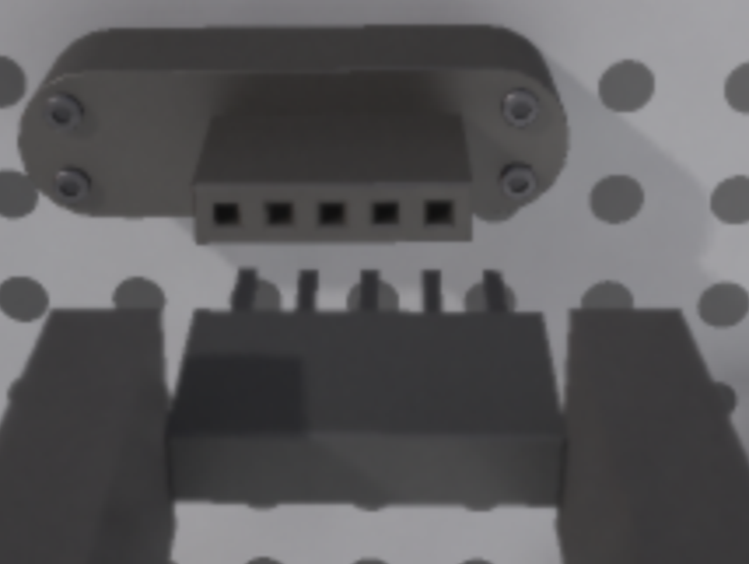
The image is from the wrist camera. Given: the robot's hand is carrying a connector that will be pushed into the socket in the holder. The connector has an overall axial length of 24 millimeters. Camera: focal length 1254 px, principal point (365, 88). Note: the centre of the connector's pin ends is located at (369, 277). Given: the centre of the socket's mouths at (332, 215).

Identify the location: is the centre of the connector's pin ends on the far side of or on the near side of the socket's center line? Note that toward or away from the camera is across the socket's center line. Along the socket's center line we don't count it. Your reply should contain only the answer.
near side
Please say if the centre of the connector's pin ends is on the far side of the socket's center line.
no
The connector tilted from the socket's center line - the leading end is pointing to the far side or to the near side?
near side
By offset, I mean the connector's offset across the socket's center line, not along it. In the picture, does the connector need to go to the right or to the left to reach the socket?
It needs to go to the left.
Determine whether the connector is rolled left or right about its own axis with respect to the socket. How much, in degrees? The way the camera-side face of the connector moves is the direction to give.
right, 0.8°
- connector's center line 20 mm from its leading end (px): (366, 437)
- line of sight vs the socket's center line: 27.7°
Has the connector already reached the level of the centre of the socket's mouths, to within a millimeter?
no
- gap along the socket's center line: 15.4 mm
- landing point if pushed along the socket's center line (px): (370, 193)
